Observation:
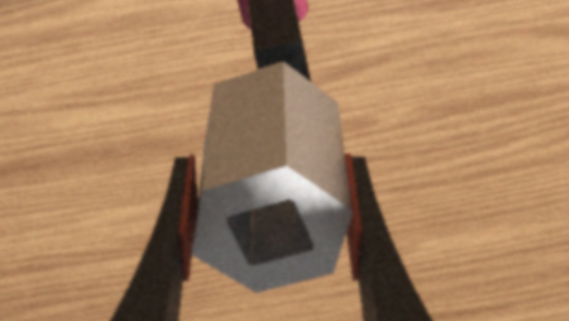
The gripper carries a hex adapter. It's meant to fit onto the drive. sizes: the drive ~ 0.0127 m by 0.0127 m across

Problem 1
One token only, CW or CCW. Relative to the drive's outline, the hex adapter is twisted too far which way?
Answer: CCW
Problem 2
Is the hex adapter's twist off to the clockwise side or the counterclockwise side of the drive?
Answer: counterclockwise
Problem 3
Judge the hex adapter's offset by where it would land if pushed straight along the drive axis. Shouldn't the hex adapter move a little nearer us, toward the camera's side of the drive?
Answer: No
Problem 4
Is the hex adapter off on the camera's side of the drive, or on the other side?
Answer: the camera's side
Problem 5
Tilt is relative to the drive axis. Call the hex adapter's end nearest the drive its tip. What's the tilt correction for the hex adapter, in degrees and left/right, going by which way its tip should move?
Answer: 4° left
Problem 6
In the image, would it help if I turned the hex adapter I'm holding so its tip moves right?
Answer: No
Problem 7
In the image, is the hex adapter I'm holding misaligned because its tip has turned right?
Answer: Yes
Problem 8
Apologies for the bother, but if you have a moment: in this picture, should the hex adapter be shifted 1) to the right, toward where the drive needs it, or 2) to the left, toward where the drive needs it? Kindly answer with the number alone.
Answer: 1
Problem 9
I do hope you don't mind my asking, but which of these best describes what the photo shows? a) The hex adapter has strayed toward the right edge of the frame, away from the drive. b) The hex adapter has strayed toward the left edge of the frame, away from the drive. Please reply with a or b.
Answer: b
